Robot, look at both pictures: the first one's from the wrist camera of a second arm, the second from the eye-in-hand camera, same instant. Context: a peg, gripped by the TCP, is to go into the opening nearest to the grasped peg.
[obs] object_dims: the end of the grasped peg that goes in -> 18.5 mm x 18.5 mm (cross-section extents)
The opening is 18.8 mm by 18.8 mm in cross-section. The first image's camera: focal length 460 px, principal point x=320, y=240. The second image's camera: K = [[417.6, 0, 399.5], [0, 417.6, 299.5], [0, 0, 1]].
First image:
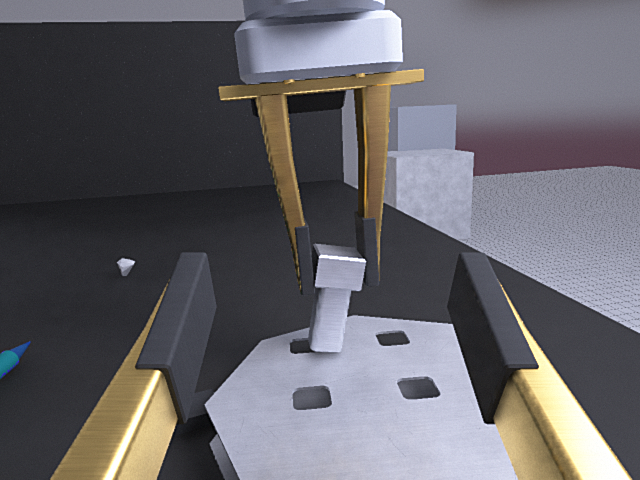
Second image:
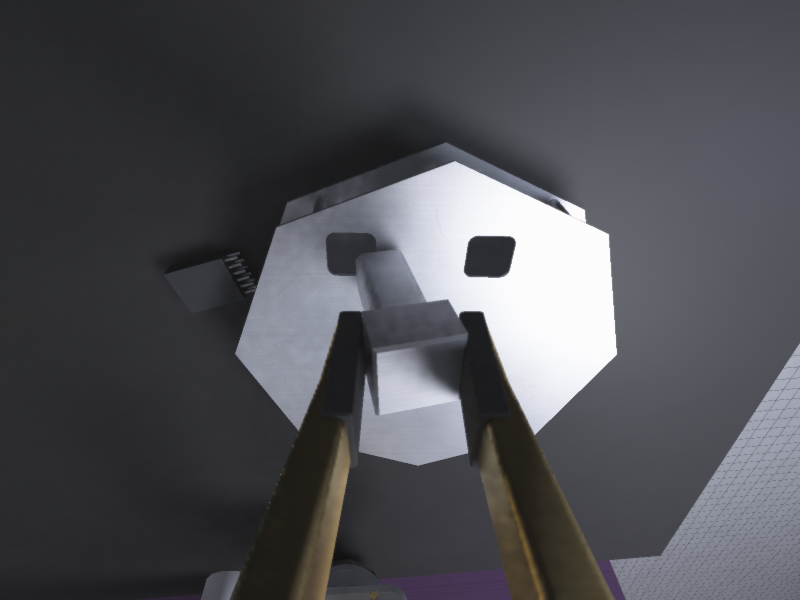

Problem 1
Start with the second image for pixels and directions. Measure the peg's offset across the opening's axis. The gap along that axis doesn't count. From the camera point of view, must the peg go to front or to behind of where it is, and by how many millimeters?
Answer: To front, 5.6 mm
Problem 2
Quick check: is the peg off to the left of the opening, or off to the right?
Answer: It's off to the right.
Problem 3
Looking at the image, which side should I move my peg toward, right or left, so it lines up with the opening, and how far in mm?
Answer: Left, 11.1 mm
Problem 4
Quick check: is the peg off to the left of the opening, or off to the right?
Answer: It's off to the right.
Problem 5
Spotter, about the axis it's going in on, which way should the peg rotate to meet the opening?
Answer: Clockwise
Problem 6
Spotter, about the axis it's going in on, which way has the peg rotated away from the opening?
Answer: Counterclockwise
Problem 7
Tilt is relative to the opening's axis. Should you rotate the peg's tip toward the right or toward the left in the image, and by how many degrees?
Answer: Toward the right, 11°
